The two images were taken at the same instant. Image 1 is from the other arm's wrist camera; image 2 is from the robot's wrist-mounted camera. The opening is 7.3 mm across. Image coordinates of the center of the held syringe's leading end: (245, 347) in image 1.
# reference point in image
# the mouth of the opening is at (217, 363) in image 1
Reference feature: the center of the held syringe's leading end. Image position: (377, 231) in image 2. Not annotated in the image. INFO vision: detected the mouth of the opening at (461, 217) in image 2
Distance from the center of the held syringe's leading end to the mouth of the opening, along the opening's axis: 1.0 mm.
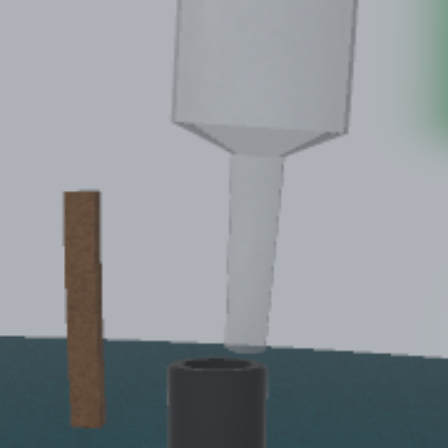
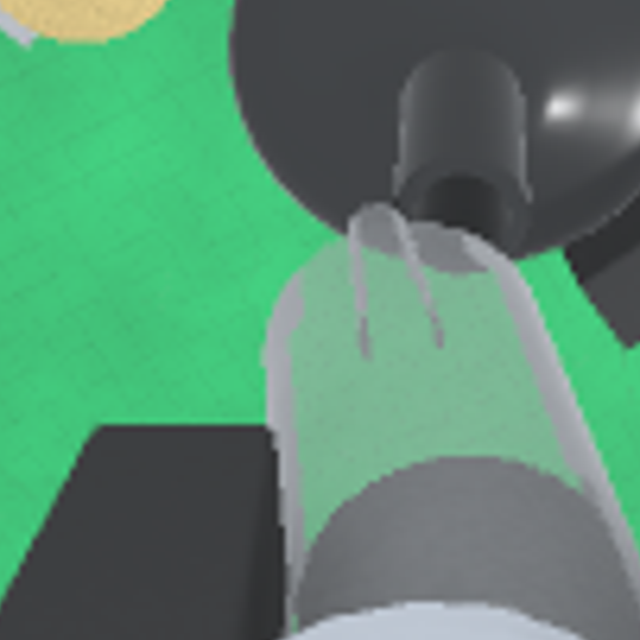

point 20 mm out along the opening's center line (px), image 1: (218, 167)
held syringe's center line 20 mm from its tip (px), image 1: (257, 163)
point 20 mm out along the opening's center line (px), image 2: (460, 353)
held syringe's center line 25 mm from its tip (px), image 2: (406, 361)
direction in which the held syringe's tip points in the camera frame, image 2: [-0.08, -0.29, 0.95]
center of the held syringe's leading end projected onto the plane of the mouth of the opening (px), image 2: (377, 225)
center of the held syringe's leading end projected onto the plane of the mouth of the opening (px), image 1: (245, 356)
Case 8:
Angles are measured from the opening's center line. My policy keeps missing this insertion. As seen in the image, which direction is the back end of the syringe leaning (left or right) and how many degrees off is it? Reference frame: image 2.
Right, 6 degrees
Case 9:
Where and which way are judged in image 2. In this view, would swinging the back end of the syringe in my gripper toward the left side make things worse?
No
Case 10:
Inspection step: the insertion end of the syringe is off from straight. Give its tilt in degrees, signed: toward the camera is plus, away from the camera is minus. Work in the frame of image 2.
-8°
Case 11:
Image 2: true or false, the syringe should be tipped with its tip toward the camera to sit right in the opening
true
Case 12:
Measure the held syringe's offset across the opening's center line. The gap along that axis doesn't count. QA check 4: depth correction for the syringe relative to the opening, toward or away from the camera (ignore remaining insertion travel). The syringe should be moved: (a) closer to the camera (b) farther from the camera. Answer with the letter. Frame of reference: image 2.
a
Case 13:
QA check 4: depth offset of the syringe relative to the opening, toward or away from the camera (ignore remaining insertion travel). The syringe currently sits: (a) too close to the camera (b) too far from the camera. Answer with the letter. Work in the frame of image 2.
b
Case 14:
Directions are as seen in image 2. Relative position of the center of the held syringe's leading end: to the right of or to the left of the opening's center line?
left
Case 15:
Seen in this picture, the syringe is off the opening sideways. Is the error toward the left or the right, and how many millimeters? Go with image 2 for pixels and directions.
Toward the left, 6.3 mm
